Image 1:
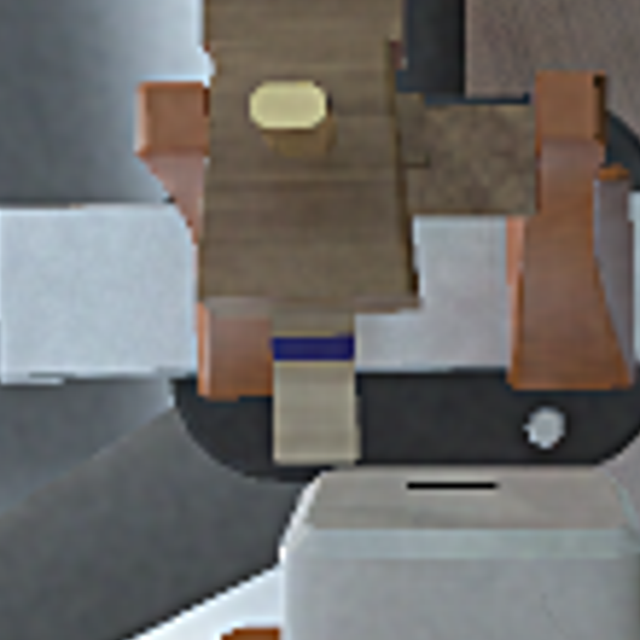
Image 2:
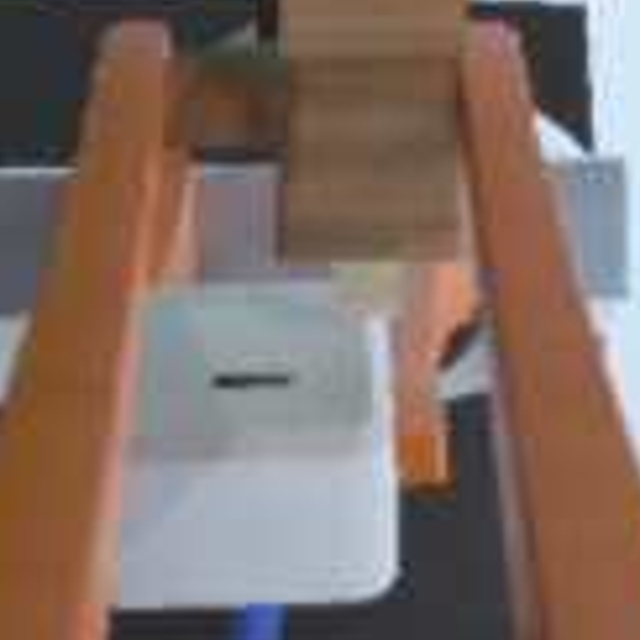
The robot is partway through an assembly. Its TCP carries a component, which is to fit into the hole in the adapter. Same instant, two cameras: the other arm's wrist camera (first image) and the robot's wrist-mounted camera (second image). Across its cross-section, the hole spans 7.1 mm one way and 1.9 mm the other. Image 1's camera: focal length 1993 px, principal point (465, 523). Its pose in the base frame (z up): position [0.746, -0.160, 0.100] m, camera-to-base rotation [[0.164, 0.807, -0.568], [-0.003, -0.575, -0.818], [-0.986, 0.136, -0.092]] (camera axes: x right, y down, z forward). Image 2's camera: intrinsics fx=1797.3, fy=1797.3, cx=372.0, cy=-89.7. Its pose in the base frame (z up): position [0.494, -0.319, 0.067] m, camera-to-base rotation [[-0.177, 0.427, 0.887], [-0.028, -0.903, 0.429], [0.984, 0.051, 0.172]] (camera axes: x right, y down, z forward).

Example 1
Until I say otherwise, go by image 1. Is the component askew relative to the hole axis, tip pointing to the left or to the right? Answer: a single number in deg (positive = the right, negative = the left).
1

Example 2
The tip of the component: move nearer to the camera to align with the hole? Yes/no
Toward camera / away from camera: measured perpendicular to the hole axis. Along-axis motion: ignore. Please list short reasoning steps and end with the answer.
Image 1: tip at (316, 462), hole at (452, 485)
Image 2: tip at (366, 313), hole at (251, 380)
Let g be the gap along the axis, d the offset away from image 1's camera, and s the offset to the right in image 1
s ≈ -10.5 mm
In image 1 it looks 1.7 mm out along the axis: 0.98 g + 0.18 d + 0.01 s = 1.7
In image 2 it looks 5.3 mm out along the axis: 0.84 g - 0.53 d + 0.01 s = 5.3
Solving: g = 2.9 mm, d = -5.6 mm
So: no

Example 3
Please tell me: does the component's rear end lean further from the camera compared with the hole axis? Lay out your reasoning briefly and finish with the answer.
If it were straight, the component would be seen about 80° from end-on
It's seen about 91° from end-on
Its rear end leans 91 - 80 = 11° further from the camera, so its tip points nearer to the camera
So: yes

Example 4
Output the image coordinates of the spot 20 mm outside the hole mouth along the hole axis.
(451, 230)

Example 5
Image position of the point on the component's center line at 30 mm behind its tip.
(307, 67)

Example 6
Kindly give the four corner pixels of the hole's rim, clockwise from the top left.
(407, 483), (496, 483), (497, 487), (406, 487)

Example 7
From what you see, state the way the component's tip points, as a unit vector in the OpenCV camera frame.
[0.02, 1.00, 0.01]

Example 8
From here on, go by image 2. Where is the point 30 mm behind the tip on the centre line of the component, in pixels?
(371, 35)

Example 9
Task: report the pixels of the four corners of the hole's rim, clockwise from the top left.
(212, 376), (292, 373), (292, 385), (210, 388)

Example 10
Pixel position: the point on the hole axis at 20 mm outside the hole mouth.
(243, 174)

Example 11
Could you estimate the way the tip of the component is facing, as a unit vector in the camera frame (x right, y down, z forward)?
[-0.02, 0.88, 0.48]

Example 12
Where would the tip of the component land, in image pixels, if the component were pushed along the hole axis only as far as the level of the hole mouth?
(366, 341)

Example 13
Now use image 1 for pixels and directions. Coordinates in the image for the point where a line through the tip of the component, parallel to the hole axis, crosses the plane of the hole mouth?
(317, 499)
